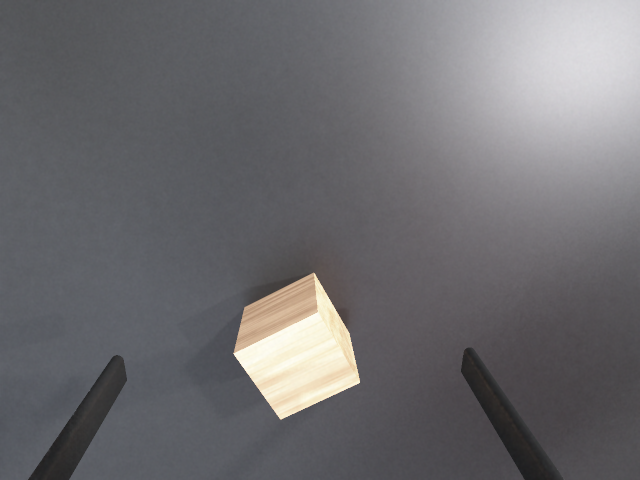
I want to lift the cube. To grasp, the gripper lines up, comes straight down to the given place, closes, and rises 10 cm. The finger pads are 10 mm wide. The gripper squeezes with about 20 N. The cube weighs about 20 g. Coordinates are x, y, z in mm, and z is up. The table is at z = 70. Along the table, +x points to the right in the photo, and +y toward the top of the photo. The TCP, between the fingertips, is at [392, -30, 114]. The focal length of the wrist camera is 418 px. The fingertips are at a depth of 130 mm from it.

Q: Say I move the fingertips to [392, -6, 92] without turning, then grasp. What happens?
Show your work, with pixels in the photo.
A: Open fingertips: [140, 266] and [445, 263]
Their height above the table: 22 mm
Way in: clear.
Between the pads: nothing. They close 7 mm to the side of it.
Answer: The fingers miss it, and close on air.
